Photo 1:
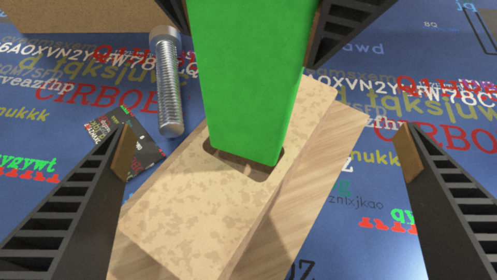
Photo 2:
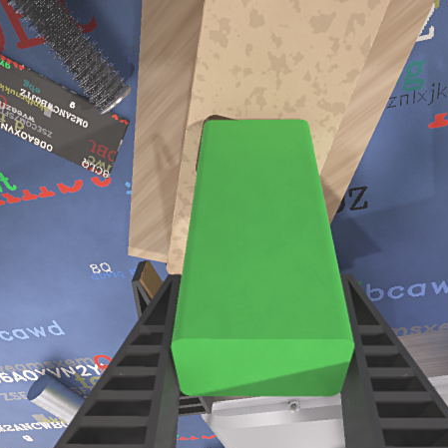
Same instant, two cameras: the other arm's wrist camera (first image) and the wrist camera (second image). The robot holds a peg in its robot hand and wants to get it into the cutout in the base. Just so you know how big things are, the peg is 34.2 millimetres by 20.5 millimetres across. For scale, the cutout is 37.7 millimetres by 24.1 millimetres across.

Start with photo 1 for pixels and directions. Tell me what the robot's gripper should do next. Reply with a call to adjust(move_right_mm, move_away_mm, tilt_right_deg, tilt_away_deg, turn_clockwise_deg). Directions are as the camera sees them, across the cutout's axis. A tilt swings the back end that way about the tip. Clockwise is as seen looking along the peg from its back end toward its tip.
adjust(-2.6, -3.8, -1, 3, 14)

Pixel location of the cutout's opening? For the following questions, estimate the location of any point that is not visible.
(243, 148)

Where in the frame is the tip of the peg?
(248, 139)

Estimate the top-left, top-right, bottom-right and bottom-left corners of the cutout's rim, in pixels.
(226, 116), (287, 148), (262, 185), (198, 147)

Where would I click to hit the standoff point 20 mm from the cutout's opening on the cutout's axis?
(242, 124)

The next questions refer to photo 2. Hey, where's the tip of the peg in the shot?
(255, 149)

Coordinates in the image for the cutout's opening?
(252, 158)

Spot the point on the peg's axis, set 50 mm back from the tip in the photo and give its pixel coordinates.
(258, 247)

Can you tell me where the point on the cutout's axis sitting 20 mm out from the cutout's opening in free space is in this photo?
(250, 189)

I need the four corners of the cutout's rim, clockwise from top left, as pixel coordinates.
(204, 111), (316, 139), (293, 199), (193, 176)

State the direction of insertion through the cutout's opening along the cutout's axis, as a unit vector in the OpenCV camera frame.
[0.06, -0.71, 0.70]

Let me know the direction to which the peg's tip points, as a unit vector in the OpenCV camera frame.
[0.02, -0.74, 0.68]

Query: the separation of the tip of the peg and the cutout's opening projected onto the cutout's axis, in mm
2 mm

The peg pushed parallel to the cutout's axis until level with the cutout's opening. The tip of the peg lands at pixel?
(255, 146)

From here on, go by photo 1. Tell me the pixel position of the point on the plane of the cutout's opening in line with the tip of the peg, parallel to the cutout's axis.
(248, 141)
